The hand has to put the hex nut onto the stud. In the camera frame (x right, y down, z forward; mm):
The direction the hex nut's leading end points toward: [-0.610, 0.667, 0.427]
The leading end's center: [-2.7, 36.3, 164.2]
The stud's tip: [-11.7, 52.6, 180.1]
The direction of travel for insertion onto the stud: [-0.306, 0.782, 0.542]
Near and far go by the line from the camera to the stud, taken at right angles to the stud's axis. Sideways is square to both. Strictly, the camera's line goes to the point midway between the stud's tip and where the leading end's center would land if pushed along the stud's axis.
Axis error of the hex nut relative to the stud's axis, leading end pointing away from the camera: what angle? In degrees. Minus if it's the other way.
-7
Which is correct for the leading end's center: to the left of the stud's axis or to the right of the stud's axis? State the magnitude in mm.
2.7 mm right
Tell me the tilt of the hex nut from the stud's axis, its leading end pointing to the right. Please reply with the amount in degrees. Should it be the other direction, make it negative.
-18
